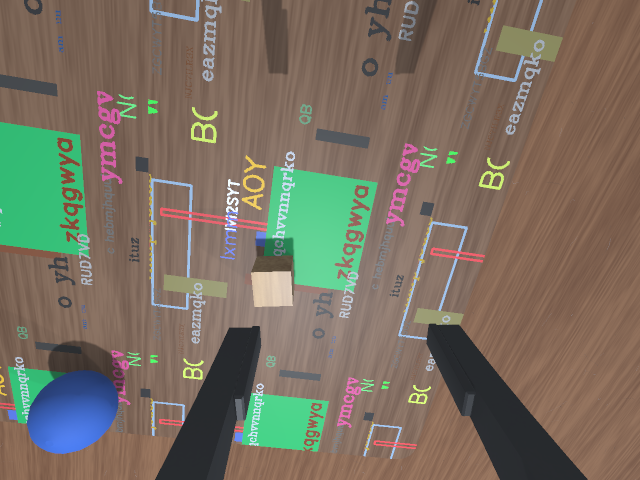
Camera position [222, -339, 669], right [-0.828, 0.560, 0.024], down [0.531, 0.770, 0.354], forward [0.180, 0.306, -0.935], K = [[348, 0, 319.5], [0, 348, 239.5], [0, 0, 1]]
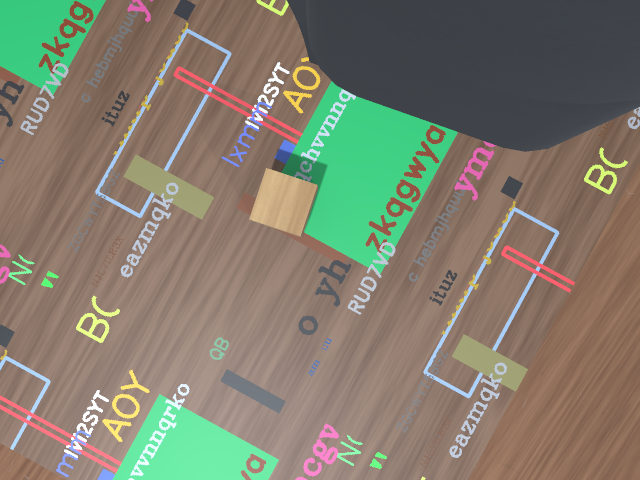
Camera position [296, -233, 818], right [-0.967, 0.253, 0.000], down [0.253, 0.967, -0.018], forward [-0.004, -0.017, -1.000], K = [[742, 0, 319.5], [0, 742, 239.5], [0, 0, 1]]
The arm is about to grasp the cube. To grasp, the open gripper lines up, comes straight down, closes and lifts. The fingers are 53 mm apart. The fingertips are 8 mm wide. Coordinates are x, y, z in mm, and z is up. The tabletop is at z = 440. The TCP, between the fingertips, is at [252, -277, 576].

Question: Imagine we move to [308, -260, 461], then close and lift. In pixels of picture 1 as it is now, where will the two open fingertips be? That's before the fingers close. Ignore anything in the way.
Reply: [233, 288] and [312, 287]

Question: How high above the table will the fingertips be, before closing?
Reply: 21 mm

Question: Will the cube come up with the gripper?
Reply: Yes.

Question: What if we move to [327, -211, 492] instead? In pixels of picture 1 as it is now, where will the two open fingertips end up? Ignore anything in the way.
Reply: [248, 383] and [331, 381]

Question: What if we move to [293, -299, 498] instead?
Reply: [192, 254] and [293, 253]

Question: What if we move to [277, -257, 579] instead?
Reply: [235, 416] and [390, 413]
